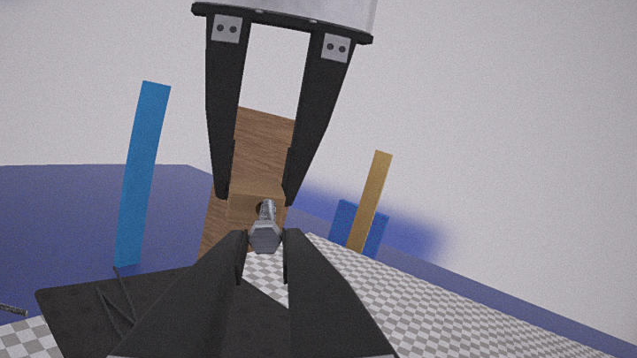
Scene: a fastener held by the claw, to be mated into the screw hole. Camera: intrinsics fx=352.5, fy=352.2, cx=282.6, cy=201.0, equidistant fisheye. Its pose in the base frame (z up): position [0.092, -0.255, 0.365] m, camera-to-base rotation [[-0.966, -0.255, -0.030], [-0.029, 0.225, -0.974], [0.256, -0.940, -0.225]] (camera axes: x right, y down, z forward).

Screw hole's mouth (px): (264,209)
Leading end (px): (268,205)
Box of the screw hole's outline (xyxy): [255, 201, 272, 217]
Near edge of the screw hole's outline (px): (262,201)
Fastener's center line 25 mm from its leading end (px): (267,218)
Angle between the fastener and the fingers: 0°
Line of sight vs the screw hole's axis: 23°
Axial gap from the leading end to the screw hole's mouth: 1.7 mm
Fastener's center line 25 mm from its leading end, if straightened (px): (271,222)
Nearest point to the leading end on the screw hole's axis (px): (264,210)
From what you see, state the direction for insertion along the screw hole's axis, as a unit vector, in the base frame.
[0.18, -0.98, 0.11]
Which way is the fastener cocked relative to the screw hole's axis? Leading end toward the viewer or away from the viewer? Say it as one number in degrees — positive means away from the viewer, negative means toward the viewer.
7
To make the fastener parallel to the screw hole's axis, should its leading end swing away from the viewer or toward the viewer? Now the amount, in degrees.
Toward, 7°
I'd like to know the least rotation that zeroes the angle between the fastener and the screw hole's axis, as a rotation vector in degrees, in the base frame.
[-4, 0, 8]
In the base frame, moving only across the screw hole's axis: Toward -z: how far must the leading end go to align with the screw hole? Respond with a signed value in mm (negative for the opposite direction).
3.5
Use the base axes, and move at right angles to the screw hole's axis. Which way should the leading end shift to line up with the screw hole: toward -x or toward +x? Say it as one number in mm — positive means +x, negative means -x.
1.9
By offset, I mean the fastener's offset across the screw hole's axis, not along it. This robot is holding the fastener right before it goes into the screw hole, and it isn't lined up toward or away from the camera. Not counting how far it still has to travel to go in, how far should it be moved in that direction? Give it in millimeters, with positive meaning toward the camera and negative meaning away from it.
-2.4 mm
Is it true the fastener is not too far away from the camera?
Yes
